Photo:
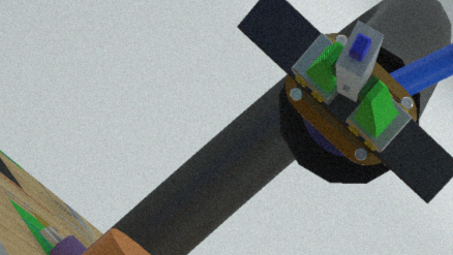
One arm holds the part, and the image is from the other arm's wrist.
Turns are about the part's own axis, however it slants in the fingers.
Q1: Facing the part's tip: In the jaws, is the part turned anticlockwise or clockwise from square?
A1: anticlockwise
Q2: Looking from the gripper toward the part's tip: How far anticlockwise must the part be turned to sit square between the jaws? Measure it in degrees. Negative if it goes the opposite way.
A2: +14
